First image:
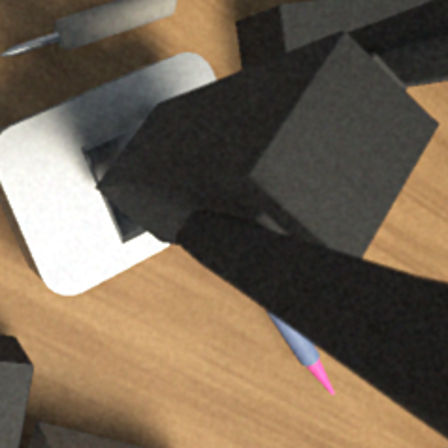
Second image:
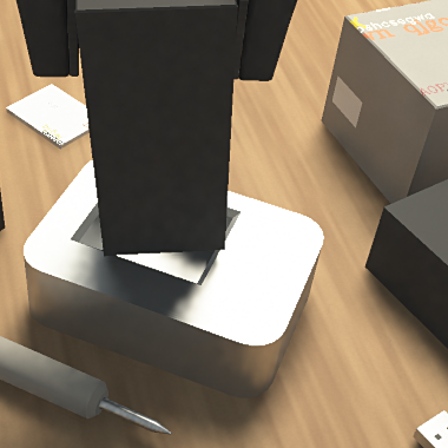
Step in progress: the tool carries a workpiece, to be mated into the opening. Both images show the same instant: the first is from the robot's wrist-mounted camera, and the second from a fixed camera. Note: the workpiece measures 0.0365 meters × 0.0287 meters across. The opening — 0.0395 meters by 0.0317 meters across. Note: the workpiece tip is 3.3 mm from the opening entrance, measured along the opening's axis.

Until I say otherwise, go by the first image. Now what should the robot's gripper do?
Tilt the workpiece's tail end 5.4° toward the bottom of the picture, pivoting on its tip. Roll it 26.5° clockwise, as seen from its tail end. Move the workpiece 1.1 mm further from the camera. Then push it straight in.
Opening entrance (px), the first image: (156, 170)
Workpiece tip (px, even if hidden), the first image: (158, 172)
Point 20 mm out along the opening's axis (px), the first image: (185, 172)
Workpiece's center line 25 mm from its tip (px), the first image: (195, 167)
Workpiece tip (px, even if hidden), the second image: (162, 218)
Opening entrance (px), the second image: (158, 225)
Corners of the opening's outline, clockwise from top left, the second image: (122, 176), (233, 213), (197, 278), (78, 237)
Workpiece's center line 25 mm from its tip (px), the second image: (160, 160)
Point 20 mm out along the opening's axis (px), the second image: (160, 176)
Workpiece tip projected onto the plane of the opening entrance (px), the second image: (161, 226)
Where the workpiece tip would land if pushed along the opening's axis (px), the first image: (153, 171)
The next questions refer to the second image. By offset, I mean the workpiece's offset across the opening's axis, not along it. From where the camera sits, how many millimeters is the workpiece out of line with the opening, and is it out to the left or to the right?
1.2 mm, to the right
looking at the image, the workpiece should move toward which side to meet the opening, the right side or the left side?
the left side
